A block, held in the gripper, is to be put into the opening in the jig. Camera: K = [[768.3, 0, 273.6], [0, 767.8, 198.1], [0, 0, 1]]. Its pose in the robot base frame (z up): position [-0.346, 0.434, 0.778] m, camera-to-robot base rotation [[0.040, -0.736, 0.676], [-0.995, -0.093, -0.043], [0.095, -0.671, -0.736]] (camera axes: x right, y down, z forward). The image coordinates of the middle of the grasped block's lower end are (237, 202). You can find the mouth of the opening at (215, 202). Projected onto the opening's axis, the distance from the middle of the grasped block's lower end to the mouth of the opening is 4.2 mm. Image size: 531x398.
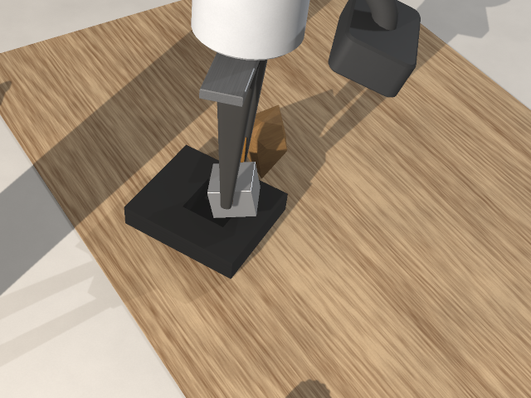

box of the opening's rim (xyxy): [182, 178, 248, 227]
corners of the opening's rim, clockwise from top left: (208, 178), (248, 197), (223, 227), (182, 206)
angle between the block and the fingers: 14°
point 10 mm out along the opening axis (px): (216, 192)
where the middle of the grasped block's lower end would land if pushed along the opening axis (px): (237, 206)
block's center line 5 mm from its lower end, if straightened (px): (237, 197)
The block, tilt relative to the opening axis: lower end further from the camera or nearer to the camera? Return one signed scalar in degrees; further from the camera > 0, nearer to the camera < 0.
-4
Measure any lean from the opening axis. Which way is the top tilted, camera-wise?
Away from the camera.
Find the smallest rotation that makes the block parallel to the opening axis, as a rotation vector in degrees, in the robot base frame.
[13, -4, 0]
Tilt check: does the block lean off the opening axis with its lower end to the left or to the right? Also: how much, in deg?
13° right
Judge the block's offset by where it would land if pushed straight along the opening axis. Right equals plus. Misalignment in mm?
15 mm
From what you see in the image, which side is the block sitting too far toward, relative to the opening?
The right
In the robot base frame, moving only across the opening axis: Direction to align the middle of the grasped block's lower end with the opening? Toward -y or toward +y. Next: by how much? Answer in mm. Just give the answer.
15 mm +y
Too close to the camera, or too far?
Too close.
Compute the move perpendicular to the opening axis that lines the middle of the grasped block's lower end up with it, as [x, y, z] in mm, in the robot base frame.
[2.1, 14.8, 0.0]
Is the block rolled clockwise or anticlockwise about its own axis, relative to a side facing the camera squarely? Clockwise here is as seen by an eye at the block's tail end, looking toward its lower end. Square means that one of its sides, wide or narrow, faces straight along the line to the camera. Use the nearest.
clockwise
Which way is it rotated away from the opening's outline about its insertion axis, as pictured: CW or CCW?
CCW
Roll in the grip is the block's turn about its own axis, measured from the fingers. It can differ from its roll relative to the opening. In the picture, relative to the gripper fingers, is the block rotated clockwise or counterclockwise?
It's rotated counterclockwise.
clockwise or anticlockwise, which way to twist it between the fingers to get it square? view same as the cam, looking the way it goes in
clockwise
